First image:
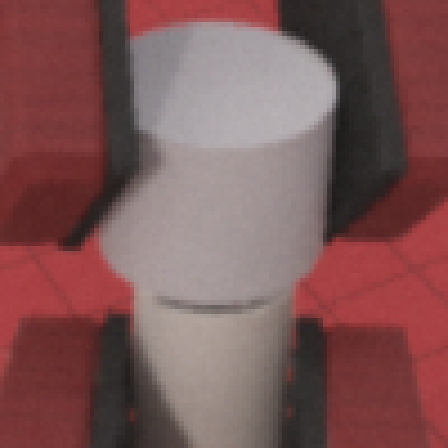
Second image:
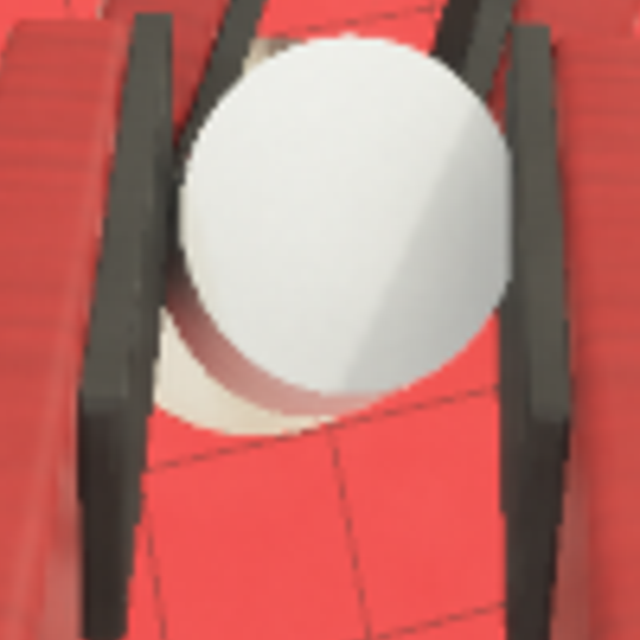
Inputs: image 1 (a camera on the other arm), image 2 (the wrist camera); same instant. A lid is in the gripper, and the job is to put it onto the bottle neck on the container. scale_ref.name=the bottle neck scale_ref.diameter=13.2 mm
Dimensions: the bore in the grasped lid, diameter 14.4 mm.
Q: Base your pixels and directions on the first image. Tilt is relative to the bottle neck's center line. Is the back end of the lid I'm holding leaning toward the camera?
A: Yes.
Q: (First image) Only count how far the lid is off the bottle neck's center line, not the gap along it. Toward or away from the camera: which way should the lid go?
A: Toward the camera
